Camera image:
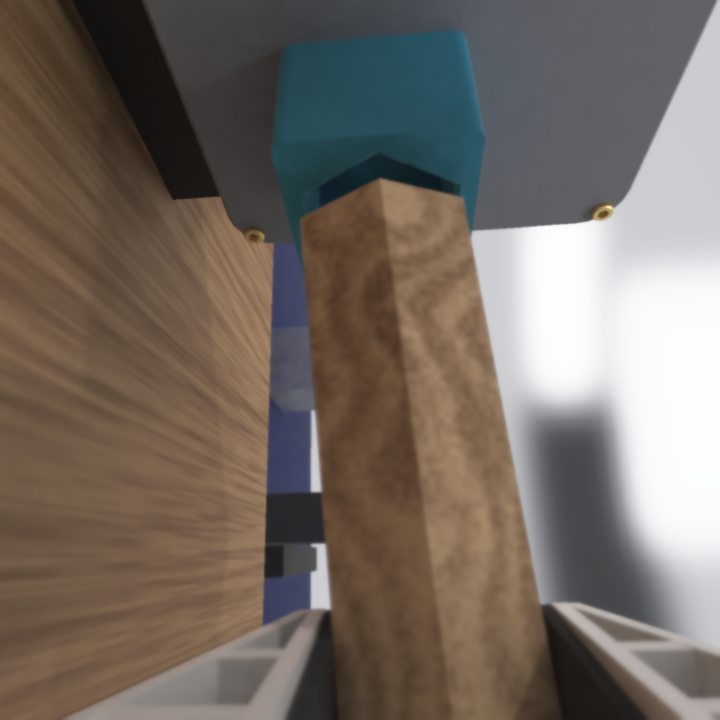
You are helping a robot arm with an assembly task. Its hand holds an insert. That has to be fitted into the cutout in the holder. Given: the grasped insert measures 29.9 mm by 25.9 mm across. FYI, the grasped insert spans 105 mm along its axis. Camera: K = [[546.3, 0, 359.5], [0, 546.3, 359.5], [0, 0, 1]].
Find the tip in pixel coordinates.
[381, 229]
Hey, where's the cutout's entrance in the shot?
[381, 222]
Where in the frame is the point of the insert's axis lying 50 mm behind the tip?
[422, 534]
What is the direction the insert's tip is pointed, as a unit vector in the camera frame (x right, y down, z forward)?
[-0.10, -0.94, 0.31]
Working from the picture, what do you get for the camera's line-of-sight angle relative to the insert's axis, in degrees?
59°
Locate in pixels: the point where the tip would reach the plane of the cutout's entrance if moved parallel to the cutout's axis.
[380, 198]
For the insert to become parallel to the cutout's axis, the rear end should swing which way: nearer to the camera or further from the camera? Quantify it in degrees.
nearer, 12°
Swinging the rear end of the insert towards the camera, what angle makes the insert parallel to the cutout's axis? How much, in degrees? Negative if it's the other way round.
+12
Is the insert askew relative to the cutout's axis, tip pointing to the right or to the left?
left
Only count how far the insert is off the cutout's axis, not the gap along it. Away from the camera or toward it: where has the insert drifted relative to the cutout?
Toward it
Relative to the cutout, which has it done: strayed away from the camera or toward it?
toward
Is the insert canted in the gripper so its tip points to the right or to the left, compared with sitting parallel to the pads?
left
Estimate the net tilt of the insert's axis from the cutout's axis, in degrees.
12°
